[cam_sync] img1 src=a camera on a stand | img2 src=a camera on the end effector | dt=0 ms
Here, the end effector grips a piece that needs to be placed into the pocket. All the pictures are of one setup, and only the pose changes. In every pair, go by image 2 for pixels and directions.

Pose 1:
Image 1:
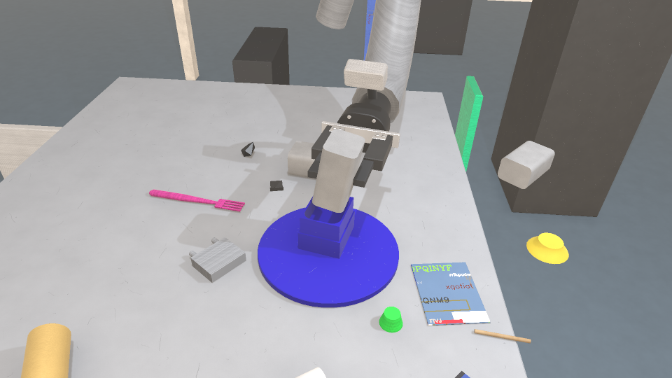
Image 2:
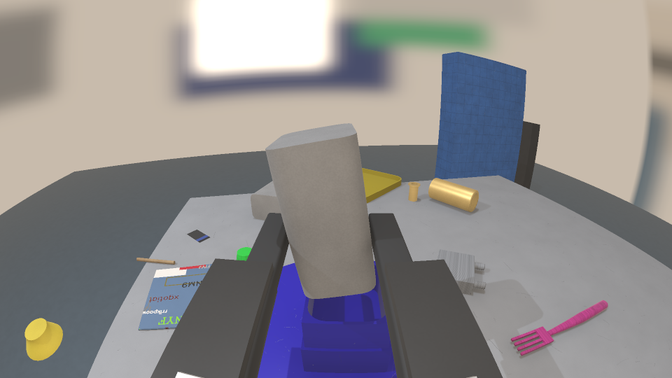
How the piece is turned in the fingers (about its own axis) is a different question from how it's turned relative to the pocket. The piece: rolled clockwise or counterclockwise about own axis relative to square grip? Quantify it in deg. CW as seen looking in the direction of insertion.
0 deg
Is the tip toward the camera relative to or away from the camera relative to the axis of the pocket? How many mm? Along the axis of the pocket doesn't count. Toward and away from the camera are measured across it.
toward, 0.7 mm
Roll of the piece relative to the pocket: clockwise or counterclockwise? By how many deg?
counterclockwise, 2 deg
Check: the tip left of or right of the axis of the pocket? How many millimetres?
left, 5.2 mm
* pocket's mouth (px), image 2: (347, 288)
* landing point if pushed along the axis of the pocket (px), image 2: (339, 289)
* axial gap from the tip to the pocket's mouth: 16.4 mm

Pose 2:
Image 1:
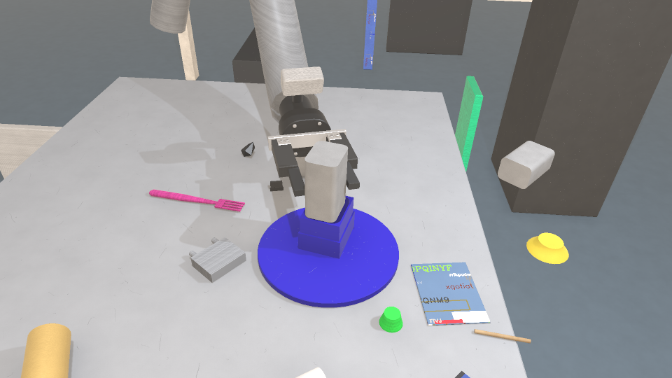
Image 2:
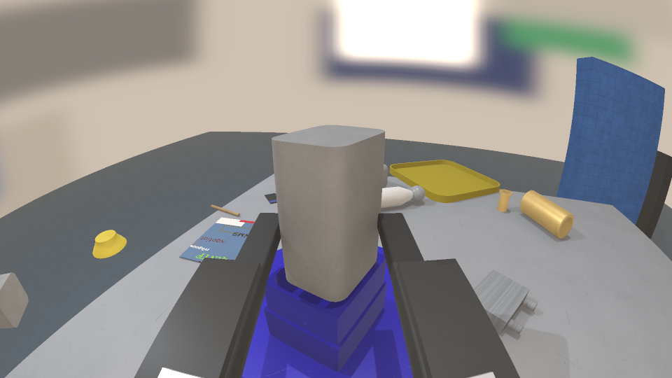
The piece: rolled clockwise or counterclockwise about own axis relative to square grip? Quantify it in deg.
clockwise, 32 deg
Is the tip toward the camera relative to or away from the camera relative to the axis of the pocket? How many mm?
away, 0.9 mm
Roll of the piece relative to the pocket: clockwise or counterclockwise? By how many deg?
0 deg
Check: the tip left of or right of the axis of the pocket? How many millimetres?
right, 2.8 mm
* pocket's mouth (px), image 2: (328, 268)
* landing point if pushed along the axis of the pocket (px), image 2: (333, 267)
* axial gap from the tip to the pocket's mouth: 0.3 mm

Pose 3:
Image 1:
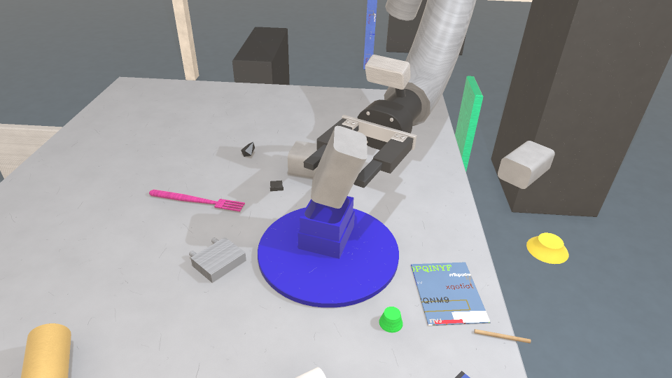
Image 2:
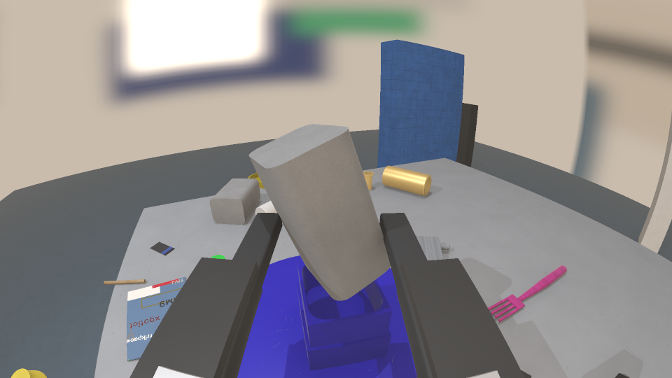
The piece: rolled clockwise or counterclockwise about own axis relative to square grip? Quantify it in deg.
counterclockwise, 30 deg
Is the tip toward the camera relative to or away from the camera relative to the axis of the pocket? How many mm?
toward, 3.3 mm
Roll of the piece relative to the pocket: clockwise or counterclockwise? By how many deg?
counterclockwise, 17 deg
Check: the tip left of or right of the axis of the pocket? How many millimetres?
right, 3.2 mm
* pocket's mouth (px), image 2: (339, 284)
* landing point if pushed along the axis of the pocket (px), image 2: (344, 288)
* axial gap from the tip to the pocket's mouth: 20.5 mm

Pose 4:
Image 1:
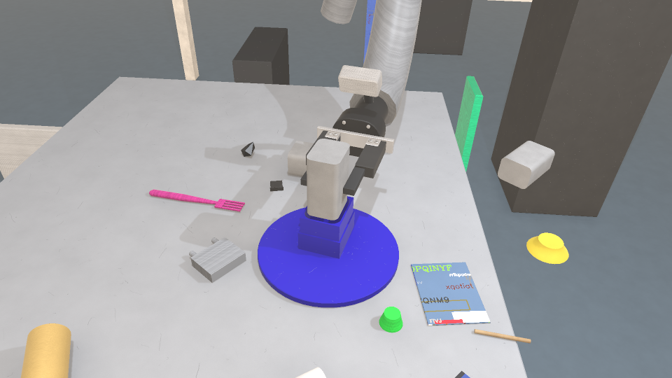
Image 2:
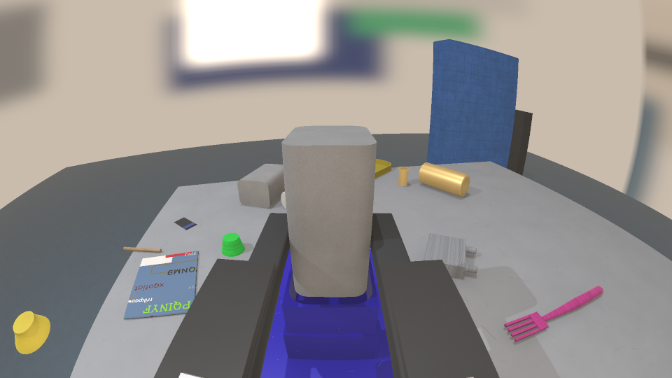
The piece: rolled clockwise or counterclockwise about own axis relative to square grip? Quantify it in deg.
0 deg
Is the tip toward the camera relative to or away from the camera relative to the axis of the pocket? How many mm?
0.0 mm
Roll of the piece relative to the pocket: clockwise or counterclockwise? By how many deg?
0 deg
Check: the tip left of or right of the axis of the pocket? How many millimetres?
0.0 mm
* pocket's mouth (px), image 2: (331, 270)
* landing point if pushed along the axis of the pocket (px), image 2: (331, 270)
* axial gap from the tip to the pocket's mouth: 2.4 mm

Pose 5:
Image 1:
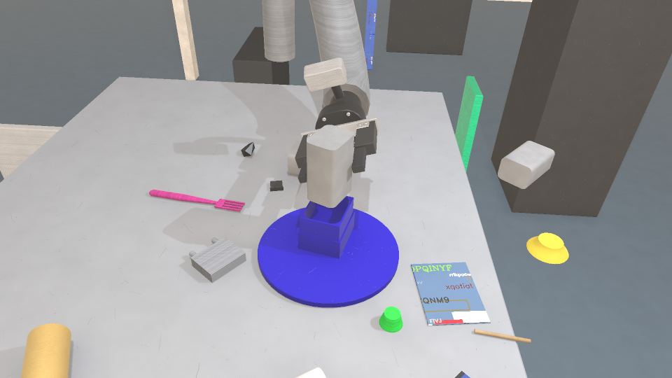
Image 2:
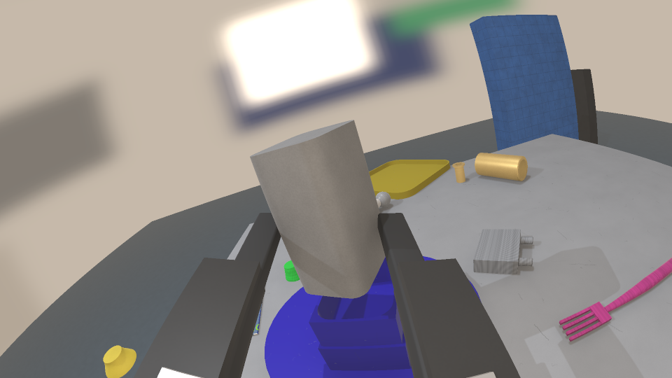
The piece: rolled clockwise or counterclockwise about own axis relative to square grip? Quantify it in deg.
clockwise, 26 deg
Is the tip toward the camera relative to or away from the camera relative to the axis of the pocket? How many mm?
toward, 3.7 mm
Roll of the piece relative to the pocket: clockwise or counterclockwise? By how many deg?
clockwise, 13 deg
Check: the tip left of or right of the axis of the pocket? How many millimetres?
left, 2.3 mm
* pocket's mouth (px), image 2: (358, 286)
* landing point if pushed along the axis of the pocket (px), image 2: (356, 290)
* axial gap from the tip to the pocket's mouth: 18.1 mm

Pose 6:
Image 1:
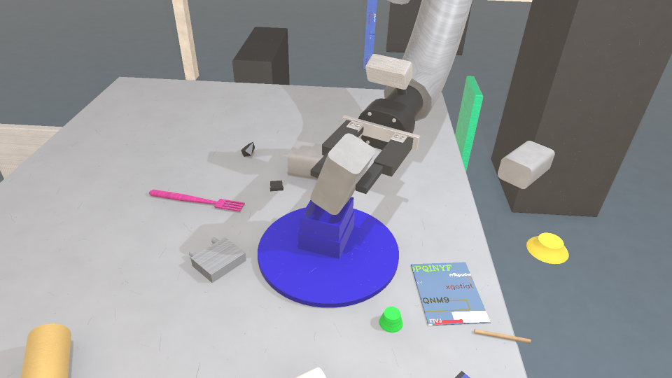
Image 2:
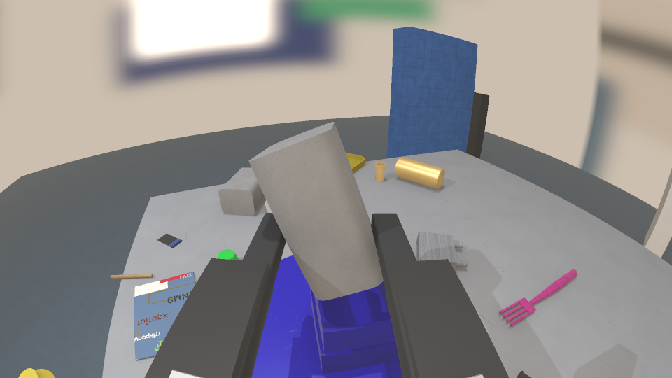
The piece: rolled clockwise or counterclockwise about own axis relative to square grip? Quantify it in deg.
clockwise, 1 deg
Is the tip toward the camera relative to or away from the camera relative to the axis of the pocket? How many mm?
toward, 1.4 mm
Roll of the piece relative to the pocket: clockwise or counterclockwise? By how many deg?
clockwise, 10 deg
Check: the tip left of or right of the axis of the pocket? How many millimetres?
left, 5.2 mm
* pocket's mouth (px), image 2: (355, 288)
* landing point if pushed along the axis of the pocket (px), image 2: (347, 289)
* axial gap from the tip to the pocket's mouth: 19.8 mm
